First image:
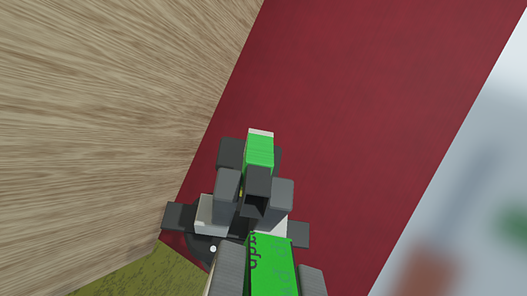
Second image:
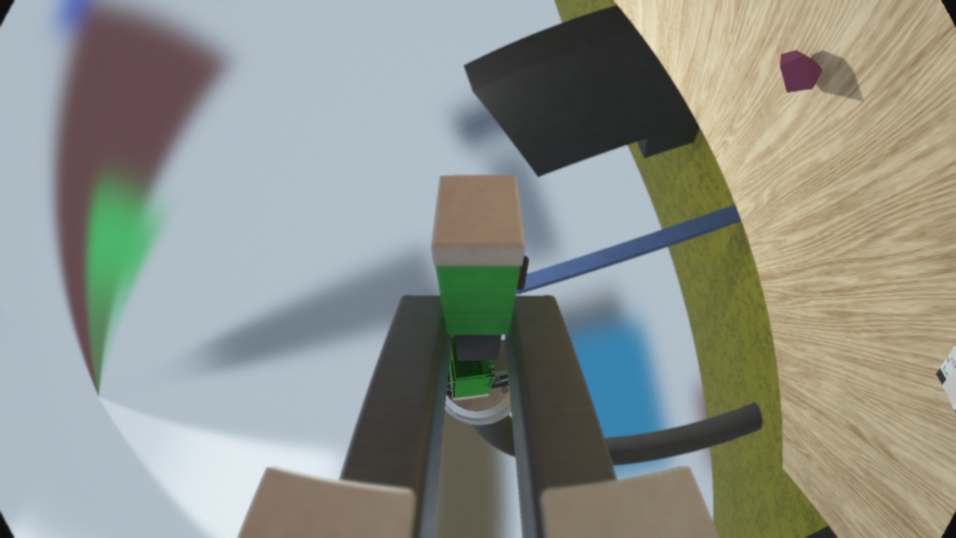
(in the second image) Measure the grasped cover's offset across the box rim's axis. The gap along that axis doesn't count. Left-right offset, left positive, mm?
2.9 mm
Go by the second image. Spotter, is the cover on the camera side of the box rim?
No
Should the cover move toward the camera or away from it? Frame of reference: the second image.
toward
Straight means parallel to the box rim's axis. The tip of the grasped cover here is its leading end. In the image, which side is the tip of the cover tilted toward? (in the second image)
Right
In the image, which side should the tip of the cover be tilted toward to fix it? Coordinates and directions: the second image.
Left
